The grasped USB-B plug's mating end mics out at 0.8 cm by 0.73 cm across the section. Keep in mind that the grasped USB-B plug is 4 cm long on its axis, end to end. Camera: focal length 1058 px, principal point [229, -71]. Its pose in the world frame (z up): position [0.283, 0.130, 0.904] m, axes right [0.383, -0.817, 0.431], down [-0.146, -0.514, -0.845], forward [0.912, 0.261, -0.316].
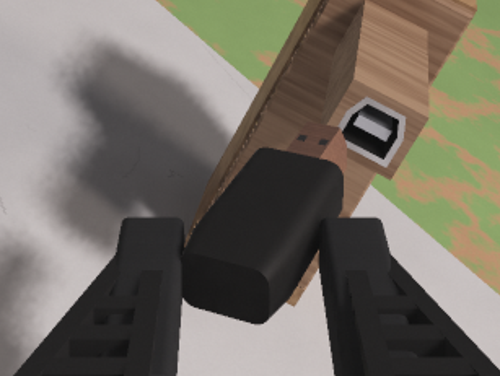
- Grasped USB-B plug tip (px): [324, 143]
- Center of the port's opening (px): [372, 130]
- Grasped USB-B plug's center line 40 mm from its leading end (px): [224, 286]
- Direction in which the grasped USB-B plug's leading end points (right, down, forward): [0.40, -0.29, 0.87]
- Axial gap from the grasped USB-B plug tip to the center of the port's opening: 12 mm
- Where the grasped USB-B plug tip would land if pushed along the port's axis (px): [329, 111]
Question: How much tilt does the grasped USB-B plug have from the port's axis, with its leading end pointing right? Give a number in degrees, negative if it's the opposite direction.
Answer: 14
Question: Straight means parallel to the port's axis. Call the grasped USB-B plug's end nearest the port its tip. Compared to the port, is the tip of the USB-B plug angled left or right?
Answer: Right.
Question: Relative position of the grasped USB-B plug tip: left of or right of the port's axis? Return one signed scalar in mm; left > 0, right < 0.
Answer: 8
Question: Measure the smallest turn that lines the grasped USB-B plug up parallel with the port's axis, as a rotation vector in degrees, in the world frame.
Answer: [-2, 8, 11]
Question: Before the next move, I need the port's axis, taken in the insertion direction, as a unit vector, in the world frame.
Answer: [0.97, 0.25, 0.00]
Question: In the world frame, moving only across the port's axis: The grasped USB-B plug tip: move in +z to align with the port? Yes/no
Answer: Yes
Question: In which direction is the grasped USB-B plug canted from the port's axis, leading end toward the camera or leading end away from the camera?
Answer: Toward
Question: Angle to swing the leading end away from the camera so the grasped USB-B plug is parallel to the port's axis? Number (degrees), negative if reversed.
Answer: 4
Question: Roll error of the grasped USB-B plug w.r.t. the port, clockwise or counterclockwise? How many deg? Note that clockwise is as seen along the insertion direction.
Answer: Counterclockwise, 26°
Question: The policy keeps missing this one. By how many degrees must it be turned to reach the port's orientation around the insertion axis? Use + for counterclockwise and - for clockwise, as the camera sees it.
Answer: -26°
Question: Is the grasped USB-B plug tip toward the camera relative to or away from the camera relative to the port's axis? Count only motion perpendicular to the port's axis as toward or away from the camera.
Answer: Toward
